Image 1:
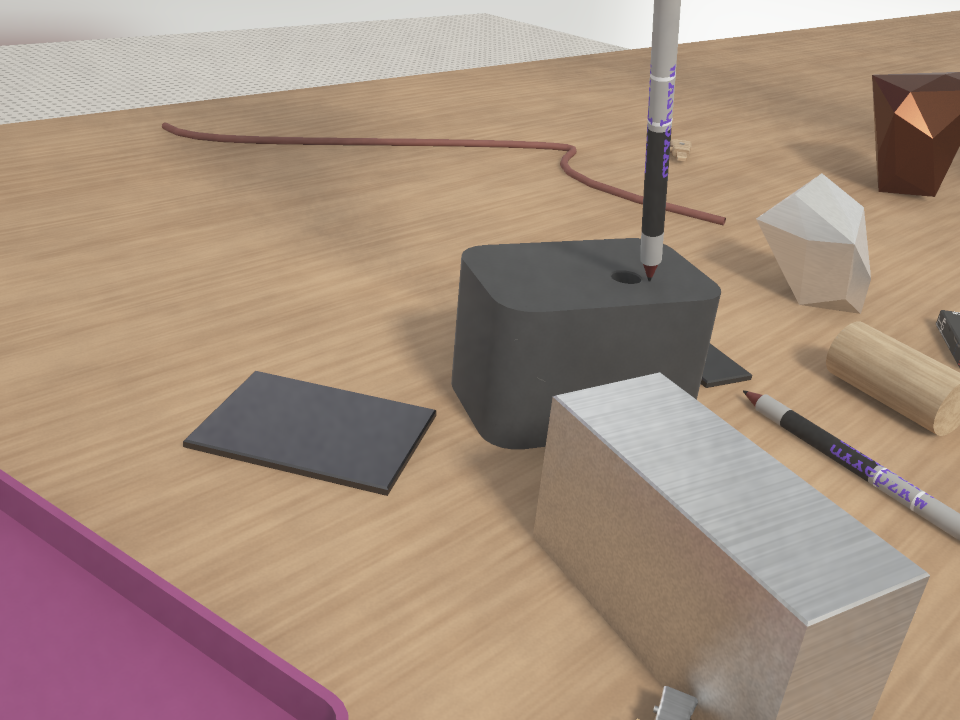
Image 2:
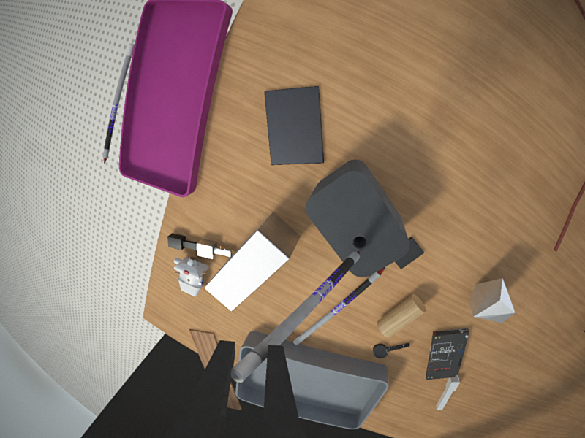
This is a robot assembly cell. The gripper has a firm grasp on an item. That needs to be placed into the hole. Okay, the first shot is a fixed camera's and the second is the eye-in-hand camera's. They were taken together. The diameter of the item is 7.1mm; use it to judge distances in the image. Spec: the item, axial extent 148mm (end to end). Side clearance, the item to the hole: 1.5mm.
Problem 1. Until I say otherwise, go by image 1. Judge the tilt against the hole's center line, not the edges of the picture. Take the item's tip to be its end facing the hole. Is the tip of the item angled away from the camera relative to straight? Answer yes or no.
yes
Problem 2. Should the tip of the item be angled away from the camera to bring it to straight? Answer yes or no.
no
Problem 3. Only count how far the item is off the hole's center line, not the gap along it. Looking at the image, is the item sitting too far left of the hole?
No
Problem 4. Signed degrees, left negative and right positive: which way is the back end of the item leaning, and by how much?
-5°
